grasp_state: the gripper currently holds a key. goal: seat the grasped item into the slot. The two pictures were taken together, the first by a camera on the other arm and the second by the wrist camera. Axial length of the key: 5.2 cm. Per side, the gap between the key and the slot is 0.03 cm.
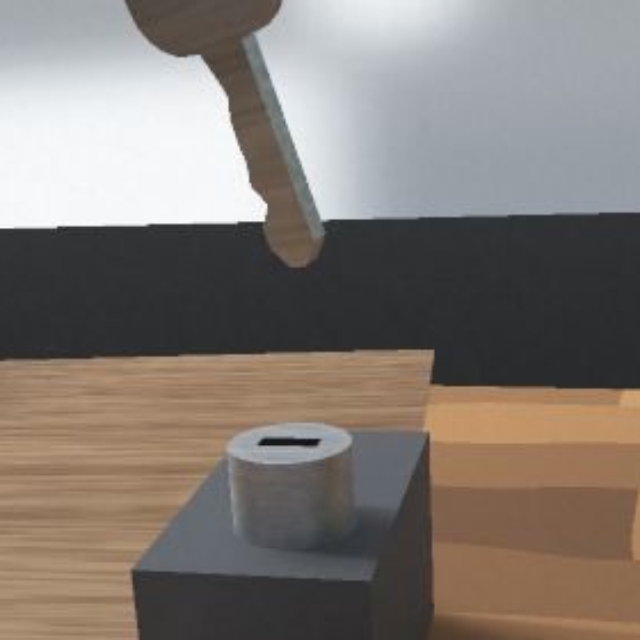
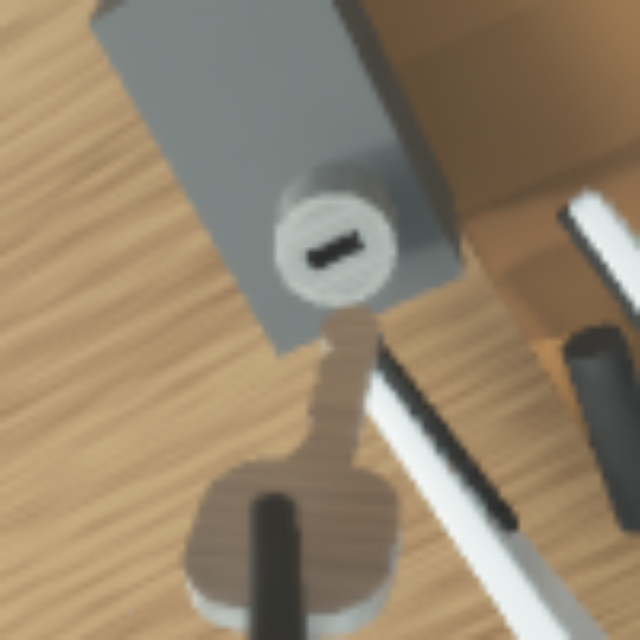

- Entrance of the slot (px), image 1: [289, 442]
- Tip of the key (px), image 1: [304, 262]
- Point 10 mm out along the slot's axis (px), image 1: [284, 372]
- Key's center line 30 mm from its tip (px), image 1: [221, 36]
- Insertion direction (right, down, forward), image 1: [0.07, 0.94, 0.33]
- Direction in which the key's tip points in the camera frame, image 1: [0.35, 0.86, 0.38]
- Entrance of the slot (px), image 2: [334, 251]
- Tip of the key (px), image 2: [355, 313]
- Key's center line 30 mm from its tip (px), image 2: [311, 477]
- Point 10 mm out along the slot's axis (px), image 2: [334, 279]
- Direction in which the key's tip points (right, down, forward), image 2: [0.18, -0.69, 0.70]
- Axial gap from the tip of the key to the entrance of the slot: 2.48 cm
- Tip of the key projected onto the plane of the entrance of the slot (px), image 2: [355, 237]
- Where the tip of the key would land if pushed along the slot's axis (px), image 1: [314, 441]
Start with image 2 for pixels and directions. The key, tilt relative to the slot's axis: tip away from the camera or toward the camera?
Toward
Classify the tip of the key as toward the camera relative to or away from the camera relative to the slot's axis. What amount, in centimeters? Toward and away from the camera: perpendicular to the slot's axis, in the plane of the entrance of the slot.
Toward, 0.21 cm
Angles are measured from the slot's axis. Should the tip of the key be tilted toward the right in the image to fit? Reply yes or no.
no
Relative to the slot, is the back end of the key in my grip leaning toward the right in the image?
No
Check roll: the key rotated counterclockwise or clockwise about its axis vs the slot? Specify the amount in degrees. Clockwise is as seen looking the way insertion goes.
Clockwise, 24 degrees
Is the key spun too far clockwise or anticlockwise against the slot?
clockwise
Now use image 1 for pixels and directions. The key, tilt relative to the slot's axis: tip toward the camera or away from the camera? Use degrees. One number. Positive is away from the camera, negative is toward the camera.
5
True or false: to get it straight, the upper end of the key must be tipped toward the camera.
False
